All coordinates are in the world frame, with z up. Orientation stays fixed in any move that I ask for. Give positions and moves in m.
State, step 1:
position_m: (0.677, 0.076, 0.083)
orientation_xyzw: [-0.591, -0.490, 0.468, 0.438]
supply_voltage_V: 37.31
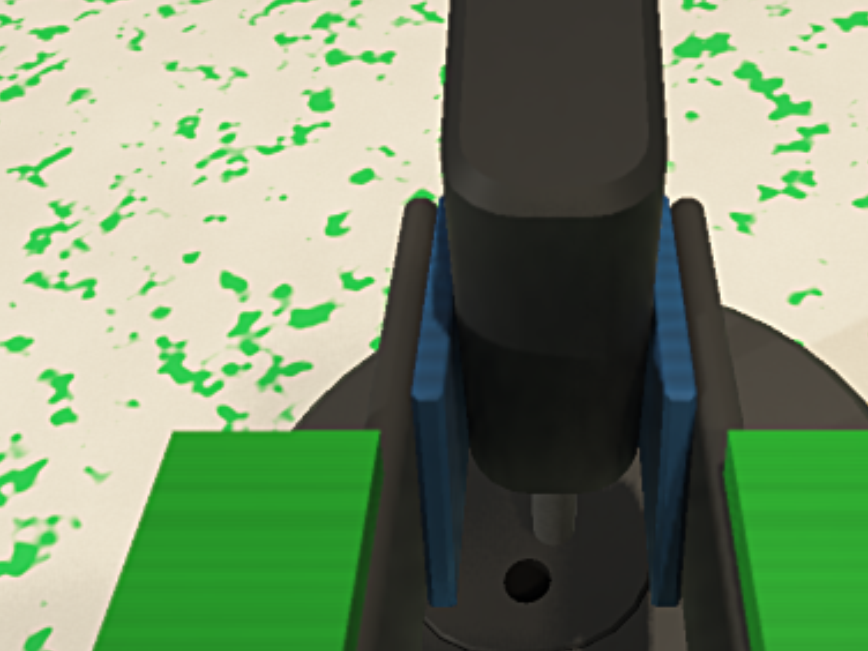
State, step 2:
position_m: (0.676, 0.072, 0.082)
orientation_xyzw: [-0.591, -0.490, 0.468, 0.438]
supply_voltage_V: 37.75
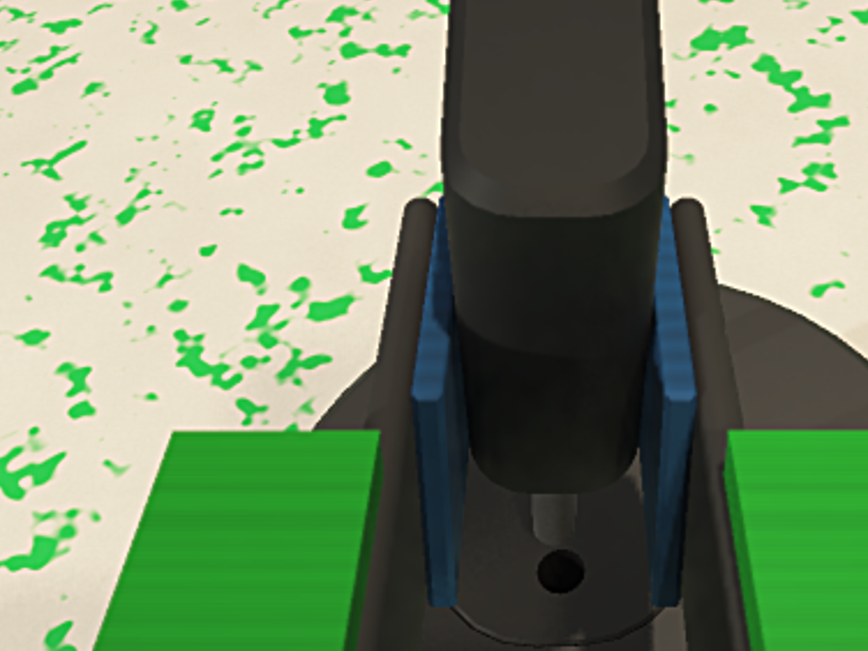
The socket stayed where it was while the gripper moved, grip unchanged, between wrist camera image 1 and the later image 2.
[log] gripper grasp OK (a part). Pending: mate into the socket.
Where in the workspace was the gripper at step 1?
(0.677, 0.076, 0.083)
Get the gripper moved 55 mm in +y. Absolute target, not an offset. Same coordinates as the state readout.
(0.676, 0.127, 0.082)
